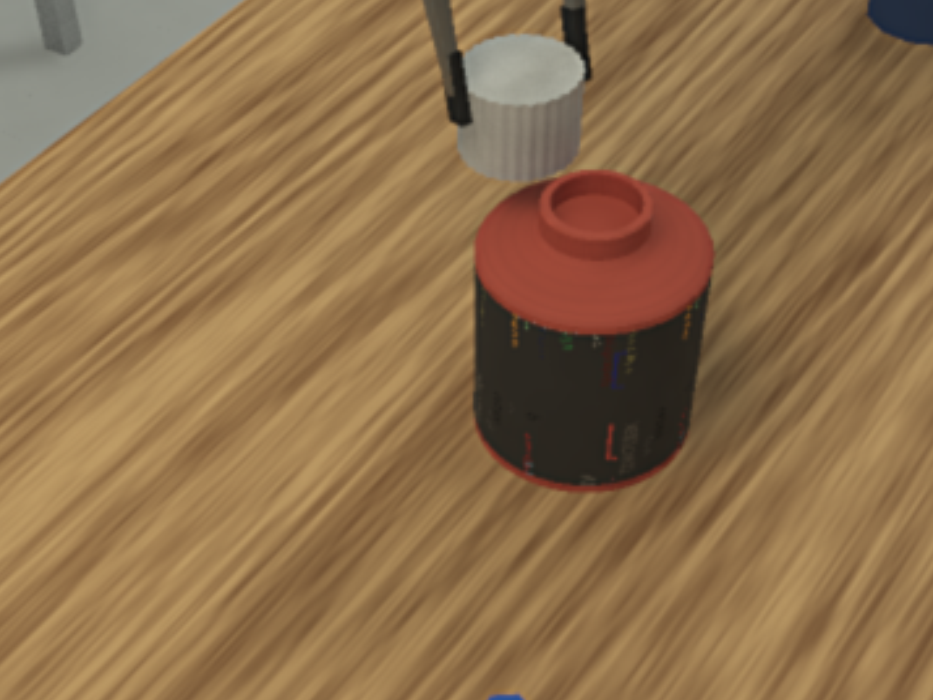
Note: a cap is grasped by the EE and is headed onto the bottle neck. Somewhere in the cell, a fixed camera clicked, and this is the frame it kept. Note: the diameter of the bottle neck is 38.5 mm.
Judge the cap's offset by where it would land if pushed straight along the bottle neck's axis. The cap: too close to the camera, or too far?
Too far

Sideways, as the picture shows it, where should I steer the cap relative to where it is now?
Further right

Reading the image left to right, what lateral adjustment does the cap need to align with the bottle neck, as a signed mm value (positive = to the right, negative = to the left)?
+27.8 mm
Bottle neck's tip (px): (596,202)
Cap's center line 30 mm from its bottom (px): (520,72)
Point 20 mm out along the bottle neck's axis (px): (600,154)
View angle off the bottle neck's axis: 52°
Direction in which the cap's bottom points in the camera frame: [0.07, 0.67, 0.74]
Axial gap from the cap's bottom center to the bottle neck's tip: 0.1 mm
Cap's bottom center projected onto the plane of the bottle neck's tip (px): (518,145)
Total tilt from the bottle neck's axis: 0°
